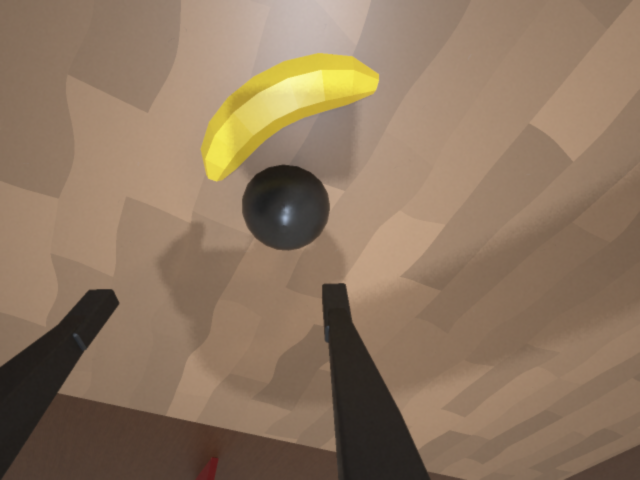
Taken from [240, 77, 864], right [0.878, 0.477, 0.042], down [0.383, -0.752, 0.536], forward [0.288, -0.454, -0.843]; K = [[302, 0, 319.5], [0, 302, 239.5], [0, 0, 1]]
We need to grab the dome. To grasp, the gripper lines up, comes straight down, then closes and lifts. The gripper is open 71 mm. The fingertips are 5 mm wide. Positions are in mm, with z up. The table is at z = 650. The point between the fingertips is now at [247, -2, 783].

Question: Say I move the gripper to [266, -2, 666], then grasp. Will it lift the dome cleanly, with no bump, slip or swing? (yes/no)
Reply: no

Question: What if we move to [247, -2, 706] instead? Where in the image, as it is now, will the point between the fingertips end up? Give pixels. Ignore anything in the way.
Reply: [252, 200]

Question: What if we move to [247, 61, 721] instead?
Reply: [302, 96]
